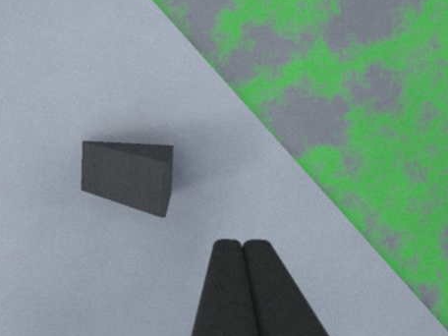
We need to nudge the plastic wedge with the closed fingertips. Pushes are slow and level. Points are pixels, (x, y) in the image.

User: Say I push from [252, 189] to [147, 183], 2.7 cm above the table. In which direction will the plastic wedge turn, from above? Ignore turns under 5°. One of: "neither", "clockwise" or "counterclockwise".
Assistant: neither
